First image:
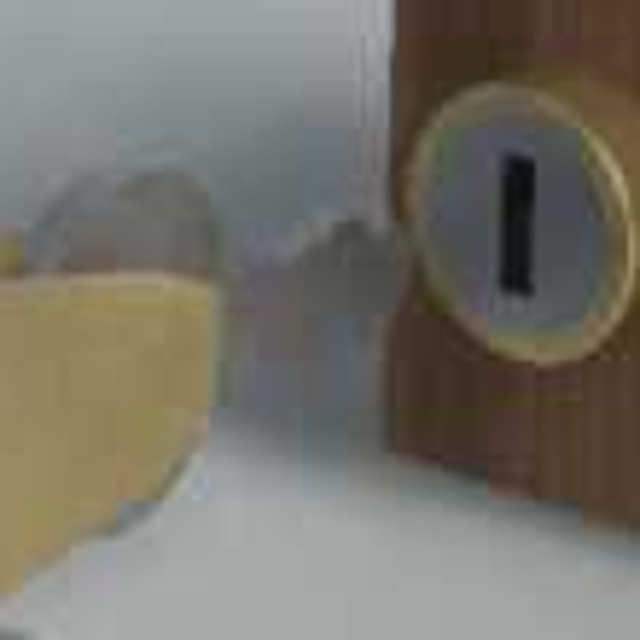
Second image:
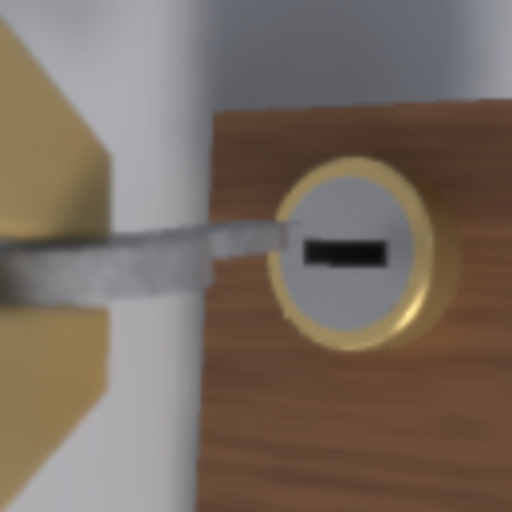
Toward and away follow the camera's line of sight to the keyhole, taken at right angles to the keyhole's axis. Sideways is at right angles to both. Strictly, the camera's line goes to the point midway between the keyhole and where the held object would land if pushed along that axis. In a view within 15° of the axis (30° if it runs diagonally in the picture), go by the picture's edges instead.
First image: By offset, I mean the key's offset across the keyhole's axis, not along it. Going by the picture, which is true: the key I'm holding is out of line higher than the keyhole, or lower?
higher
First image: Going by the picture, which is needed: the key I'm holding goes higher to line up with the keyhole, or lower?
lower
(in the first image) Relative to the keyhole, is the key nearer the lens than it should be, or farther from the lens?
Farther
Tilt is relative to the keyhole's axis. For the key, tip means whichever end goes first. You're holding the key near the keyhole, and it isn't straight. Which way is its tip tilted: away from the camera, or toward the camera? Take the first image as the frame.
away
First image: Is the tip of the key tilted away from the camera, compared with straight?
Yes
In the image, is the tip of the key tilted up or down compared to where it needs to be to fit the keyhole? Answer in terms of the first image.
down
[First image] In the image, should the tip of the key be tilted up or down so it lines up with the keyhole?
up
